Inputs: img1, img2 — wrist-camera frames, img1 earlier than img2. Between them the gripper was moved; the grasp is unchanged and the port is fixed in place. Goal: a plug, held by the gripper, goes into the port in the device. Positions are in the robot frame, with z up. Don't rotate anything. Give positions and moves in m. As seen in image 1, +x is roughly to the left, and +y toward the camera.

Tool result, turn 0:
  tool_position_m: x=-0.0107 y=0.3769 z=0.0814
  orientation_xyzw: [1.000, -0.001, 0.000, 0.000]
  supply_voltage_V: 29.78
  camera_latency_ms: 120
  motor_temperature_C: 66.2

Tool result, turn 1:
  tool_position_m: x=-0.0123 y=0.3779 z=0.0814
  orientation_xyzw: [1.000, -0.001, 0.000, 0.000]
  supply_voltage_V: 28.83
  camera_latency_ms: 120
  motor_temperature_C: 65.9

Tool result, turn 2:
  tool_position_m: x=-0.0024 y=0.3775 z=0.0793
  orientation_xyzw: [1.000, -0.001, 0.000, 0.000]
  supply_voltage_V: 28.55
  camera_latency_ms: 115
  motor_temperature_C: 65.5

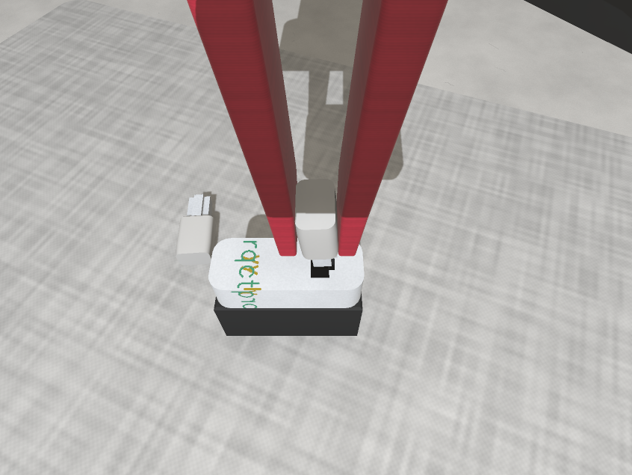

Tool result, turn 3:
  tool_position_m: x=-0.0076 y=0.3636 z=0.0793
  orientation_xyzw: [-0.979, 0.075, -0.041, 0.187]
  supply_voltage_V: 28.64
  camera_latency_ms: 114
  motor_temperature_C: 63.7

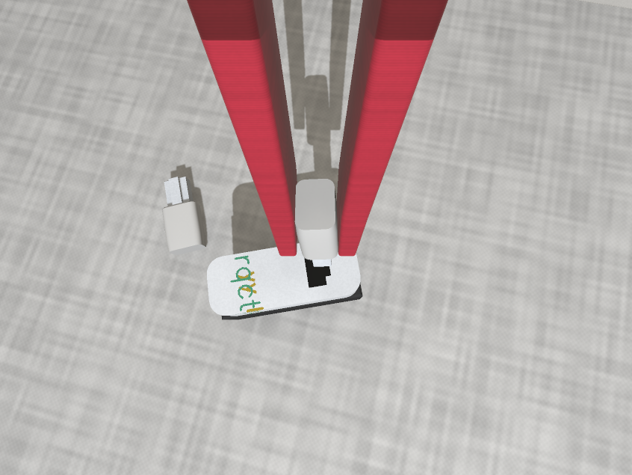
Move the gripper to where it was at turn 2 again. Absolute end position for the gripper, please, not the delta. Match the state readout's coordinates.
x=-0.0024 y=0.3775 z=0.0793
